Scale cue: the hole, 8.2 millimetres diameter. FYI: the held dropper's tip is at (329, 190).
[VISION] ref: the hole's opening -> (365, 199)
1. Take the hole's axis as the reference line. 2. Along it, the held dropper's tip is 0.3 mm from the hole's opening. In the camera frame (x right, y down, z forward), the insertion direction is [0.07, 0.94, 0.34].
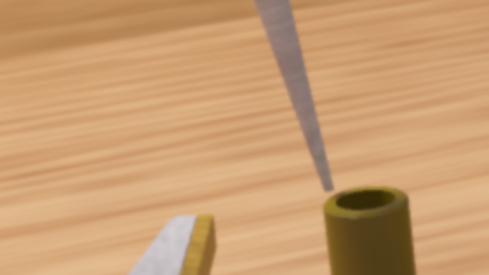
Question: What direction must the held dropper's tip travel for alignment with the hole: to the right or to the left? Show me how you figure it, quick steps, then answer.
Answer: Tip at (329, 190), hole at (365, 199)
Gap along the axis ≈ 0.3 mm
Pushed straight in, it lands at (329, 192)
Its miss has a component of 35.0 px to the left
Scale that way ≈ 7.39 px/mm
Offset = 35.0 / 7.39 = 4.7 mm
Final answer: Right

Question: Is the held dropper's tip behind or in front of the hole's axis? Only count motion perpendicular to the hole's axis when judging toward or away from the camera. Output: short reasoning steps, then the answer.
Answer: Tip at (329, 190), hole at (365, 199)
Gap along the axis ≈ 0.3 mm
Pushed straight in, it lands at (329, 192)
Its miss has a component of 11.3 px away from the viewer
Scale that way ≈ 2.42 px/mm
Offset = 11.3 / 2.42 = 4.7 mm
Final answer: Behind

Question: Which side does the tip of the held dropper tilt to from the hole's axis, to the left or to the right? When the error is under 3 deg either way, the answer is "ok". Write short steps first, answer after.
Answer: Tip at (329, 190)
20 mm back along its center line: (288, 53)
If it were straight, that would be at (312, 49)
The difference has a component of 25.3 px to the left
At about 7.56 px/mm, that's 25.3 / 7.56 = 3.3 mm
Its upper end leans asin(3.3 / 20) = 9° that way, so its tip points to the right
Final answer: Right

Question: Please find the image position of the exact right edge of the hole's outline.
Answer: (395, 196)

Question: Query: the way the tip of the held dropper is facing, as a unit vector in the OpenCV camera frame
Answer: [0.24, 0.91, 0.33]

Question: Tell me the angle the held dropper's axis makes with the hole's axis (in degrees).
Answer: 10
